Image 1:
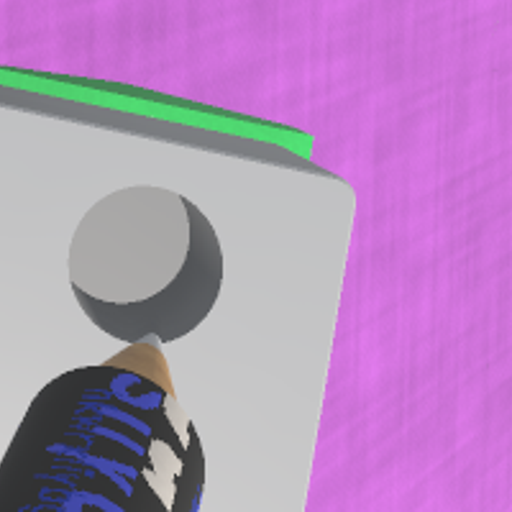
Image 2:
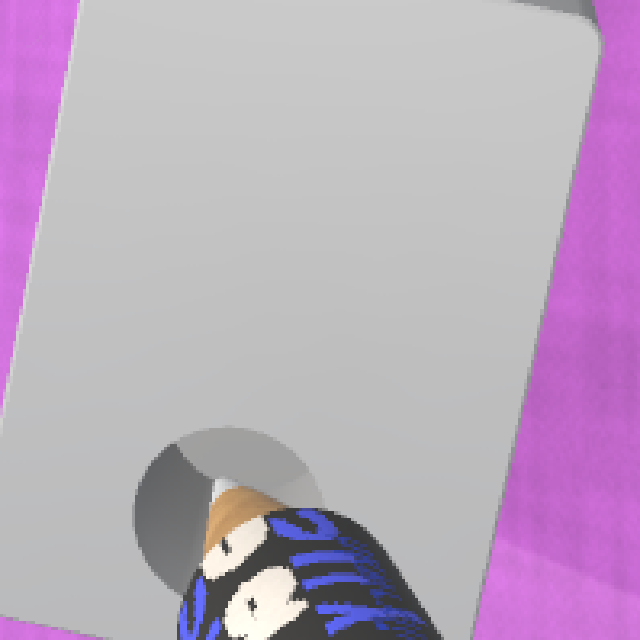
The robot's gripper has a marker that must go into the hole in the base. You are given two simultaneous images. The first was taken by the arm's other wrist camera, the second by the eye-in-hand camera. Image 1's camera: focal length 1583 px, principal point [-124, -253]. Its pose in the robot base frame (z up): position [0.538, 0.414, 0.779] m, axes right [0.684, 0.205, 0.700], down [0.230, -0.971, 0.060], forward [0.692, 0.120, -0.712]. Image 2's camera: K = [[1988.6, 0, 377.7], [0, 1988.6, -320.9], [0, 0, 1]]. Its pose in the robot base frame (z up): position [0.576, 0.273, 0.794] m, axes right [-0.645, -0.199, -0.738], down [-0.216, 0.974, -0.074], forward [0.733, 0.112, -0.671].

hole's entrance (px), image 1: [145, 264]
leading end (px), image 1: [152, 341]
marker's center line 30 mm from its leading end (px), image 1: [113, 450]
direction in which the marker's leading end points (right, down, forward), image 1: [0.30, -0.02, 0.95]
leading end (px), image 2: [223, 486]
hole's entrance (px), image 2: [229, 518]
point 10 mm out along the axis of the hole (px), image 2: [217, 573]
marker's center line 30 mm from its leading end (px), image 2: [287, 616]
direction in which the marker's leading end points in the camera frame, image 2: [-0.25, 0.04, 0.97]
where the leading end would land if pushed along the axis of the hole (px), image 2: [232, 448]
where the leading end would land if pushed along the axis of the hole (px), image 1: [143, 326]
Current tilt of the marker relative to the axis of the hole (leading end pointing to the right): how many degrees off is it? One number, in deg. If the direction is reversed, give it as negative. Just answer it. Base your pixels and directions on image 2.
-14
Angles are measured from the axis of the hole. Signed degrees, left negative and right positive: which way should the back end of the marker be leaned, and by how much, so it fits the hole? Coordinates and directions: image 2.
-14°
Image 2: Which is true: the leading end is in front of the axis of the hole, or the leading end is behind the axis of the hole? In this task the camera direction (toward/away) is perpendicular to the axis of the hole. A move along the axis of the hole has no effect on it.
in front
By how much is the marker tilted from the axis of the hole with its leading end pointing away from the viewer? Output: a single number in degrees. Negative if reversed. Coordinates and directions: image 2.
12
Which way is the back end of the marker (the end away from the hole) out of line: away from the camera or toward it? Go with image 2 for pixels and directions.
Toward it
